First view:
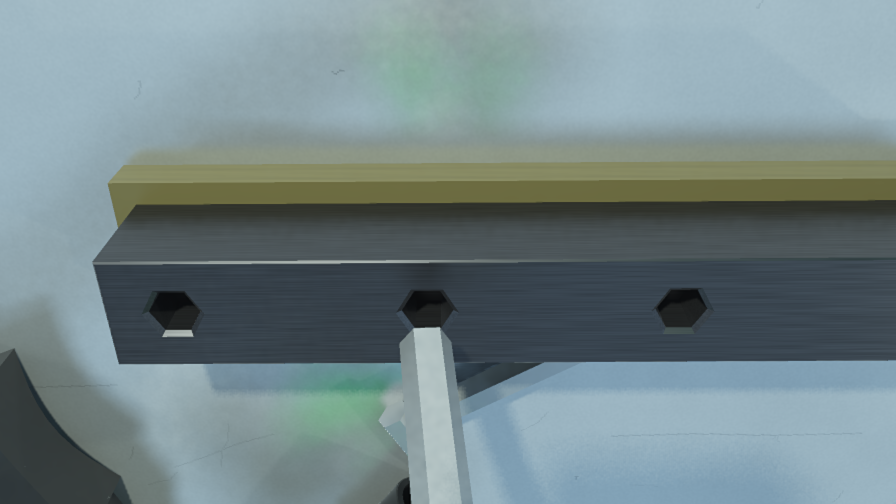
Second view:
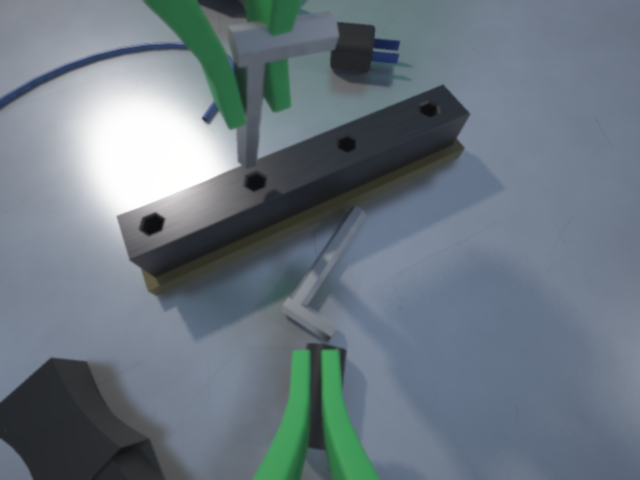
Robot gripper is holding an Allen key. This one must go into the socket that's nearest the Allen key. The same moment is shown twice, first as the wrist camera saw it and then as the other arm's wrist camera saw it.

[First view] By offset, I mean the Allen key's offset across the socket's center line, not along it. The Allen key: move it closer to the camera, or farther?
Farther
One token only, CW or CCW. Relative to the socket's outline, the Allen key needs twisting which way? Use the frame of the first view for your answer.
CCW
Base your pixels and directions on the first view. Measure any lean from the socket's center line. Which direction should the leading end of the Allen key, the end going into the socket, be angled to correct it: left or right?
right
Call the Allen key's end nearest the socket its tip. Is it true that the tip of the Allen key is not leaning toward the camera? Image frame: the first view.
No
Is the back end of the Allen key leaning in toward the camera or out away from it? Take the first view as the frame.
away
